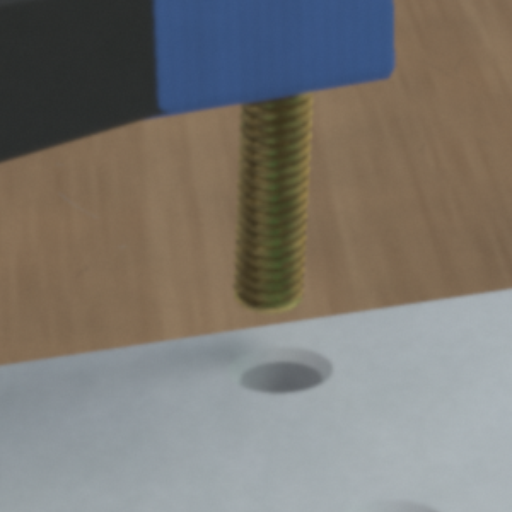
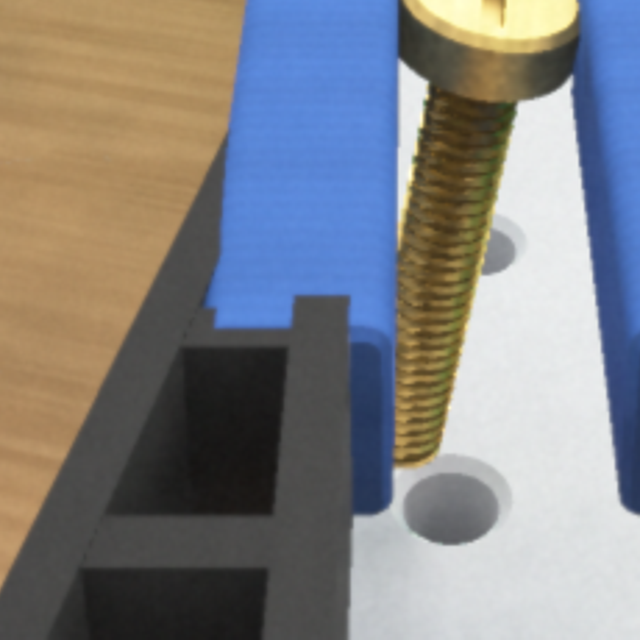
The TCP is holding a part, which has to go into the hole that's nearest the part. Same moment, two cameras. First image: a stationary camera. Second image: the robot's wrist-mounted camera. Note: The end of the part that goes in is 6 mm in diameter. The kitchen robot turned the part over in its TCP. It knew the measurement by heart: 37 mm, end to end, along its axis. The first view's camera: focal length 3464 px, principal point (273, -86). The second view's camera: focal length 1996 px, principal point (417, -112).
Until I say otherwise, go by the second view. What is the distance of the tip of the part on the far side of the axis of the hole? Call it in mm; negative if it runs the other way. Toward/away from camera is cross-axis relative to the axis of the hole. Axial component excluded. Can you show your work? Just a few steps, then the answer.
The second view: tip at (398, 440), hole at (450, 498)
The first view: tip at (267, 296), hole at (280, 369)
Let g be the gap along the axis, d the offset away from the second view's camera, and s the offset to the right in the second view
s ≈ -3.6 mm
In the second view it looks 3.8 mm out along the axis: 0.7 g + 0.71 d + 0.01 s = 3.8
In the first view it looks -0.9 mm across the axis (right is positive): 0.94 d + 0.35 s = -0.9
Solving: g = 5.1 mm, d = 0.4 mm
Answer: 0.4
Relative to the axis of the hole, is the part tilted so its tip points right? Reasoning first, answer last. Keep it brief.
Tip at (398, 440)
30 mm back along its center line: (475, 81)
If it were straight, that would be at (396, 78)
The difference has a component of 78.8 px right
At about 16.1 px/mm, that's 78.8 / 16.1 = 4.9 mm
Its tail end leans asin(4.9 / 30) = 9° that way, so its tip points left
Answer: no
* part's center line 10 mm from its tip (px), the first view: (272, 193)
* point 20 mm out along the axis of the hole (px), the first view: (274, 145)
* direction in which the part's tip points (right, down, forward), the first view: [-0.04, 0.89, 0.45]
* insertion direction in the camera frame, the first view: [0.03, 0.95, 0.31]
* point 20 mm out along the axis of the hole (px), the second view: (453, 273)
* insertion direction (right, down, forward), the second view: [0.00, 0.88, 0.47]
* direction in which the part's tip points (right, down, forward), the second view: [-0.16, 0.87, 0.46]
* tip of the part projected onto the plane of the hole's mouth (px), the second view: (399, 494)
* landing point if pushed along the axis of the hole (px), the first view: (269, 351)
